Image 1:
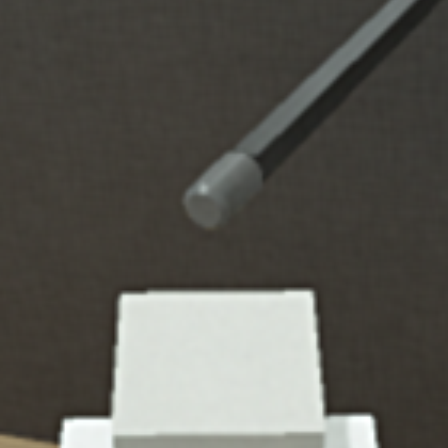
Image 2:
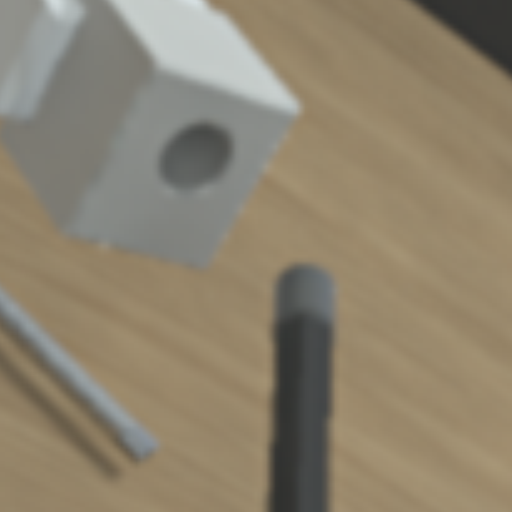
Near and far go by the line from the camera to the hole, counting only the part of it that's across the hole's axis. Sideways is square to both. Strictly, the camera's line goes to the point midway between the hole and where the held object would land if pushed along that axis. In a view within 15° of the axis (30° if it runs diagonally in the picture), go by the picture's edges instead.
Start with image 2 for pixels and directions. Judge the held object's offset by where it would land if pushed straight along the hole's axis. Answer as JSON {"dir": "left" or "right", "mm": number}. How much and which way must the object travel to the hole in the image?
{"dir": "left", "mm": 1}
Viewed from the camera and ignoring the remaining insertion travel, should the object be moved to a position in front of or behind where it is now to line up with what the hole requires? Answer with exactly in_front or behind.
in_front
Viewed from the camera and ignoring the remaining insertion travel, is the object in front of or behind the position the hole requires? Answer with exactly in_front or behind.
behind
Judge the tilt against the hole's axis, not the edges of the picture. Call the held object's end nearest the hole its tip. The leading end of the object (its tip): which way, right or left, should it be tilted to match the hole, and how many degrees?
Left, 17.9°
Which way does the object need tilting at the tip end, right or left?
Left
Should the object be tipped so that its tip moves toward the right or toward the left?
Its tip should move toward the left.
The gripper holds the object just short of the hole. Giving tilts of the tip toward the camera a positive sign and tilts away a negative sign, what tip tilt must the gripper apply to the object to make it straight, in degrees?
+23.8°
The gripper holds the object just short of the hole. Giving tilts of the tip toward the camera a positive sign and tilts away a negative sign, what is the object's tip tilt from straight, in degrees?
-23.8°
